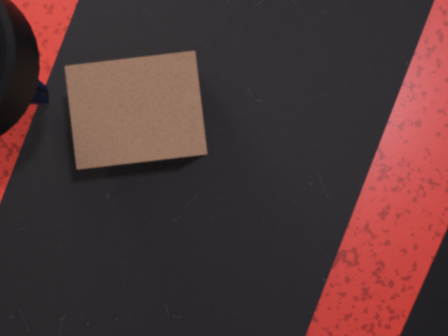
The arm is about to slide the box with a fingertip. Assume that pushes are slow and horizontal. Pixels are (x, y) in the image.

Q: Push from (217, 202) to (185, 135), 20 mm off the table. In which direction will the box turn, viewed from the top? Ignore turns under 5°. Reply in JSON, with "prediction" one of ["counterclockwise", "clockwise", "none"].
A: {"prediction": "counterclockwise"}
